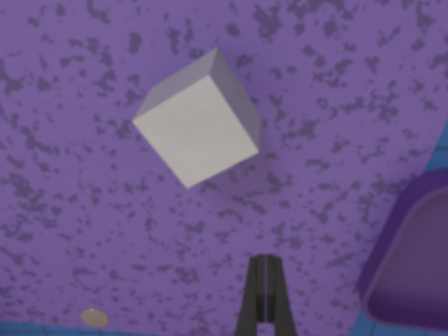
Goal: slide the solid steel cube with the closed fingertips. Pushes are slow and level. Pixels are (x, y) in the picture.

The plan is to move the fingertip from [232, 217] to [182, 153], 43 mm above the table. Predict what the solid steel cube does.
It slides, and turns clockwise by about 30° (seen from above).
